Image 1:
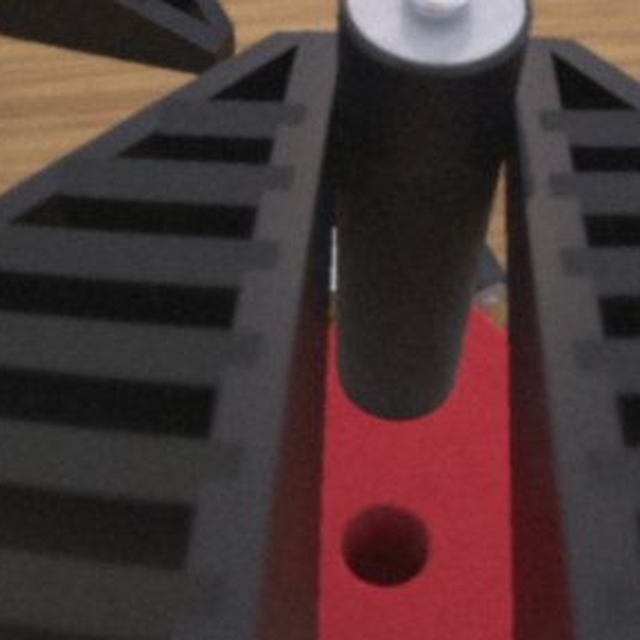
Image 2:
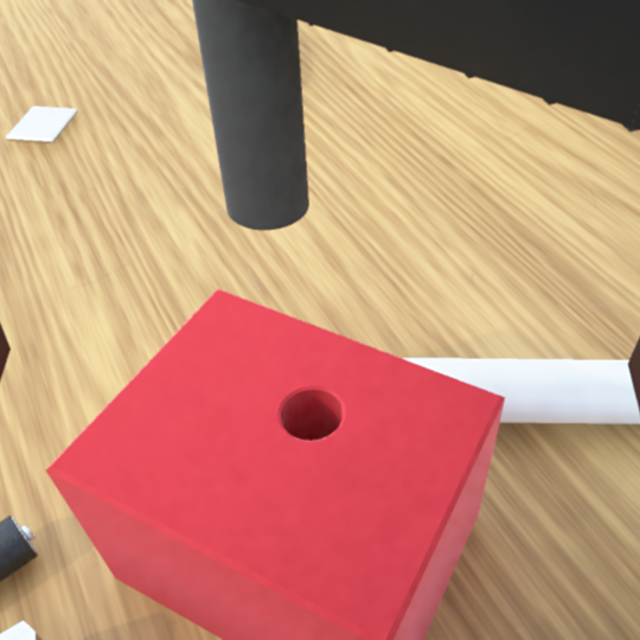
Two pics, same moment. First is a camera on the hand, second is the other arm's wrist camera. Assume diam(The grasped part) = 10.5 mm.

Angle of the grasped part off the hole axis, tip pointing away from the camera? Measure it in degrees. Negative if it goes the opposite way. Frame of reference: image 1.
+1
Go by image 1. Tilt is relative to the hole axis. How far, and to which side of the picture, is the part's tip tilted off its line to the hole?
2° to the left
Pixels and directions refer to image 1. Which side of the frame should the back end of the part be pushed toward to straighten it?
Left
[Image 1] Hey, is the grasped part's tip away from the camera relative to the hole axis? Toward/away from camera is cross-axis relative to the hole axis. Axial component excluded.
yes
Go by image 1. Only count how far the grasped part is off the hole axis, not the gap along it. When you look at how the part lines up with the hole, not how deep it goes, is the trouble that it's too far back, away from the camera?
Yes
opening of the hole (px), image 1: (384, 545)
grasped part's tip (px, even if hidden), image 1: (396, 369)
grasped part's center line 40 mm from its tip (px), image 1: (430, 51)
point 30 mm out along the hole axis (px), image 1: (384, 456)
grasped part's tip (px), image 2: (268, 208)
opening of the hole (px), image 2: (311, 412)
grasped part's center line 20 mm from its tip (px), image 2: (250, 53)
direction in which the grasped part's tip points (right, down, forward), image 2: [-0.01, 0.72, 0.70]
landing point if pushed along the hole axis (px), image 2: (296, 412)
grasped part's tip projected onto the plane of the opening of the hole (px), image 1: (393, 527)
